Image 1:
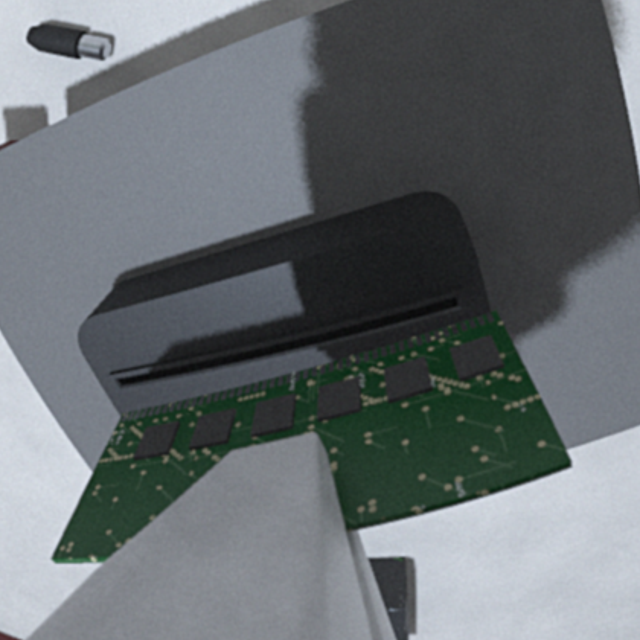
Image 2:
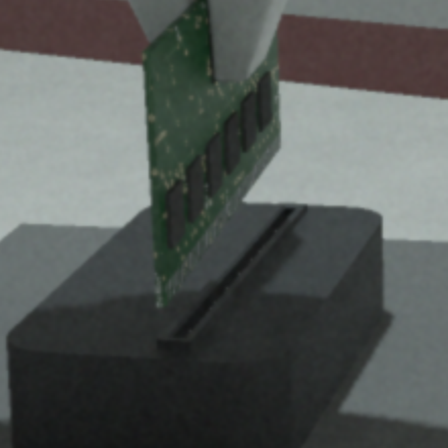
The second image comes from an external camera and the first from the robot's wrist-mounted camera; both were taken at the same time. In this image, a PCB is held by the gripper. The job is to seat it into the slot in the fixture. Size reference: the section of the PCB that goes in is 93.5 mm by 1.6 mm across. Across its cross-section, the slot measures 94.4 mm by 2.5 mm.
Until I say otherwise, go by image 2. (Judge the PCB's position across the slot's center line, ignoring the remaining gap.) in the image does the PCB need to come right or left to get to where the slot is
right
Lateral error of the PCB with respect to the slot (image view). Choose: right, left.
Left
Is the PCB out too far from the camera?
No
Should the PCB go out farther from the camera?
Yes
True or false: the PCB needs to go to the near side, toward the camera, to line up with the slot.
False
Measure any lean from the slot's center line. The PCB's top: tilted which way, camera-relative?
Toward the camera.
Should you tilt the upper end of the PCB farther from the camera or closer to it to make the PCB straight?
farther
